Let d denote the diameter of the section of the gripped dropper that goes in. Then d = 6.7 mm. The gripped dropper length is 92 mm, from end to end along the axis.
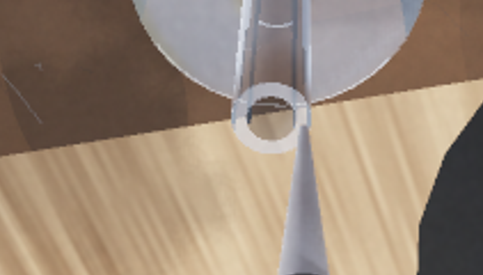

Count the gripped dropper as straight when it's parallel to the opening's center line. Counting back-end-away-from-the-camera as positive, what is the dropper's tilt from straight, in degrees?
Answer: -2.4 degrees
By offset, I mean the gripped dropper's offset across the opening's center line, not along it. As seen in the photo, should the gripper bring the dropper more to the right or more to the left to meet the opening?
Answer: It should bring it more to the left.
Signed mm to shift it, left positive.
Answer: 4.6 mm
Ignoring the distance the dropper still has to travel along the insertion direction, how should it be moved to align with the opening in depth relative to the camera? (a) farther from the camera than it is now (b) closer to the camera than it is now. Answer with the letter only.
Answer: a
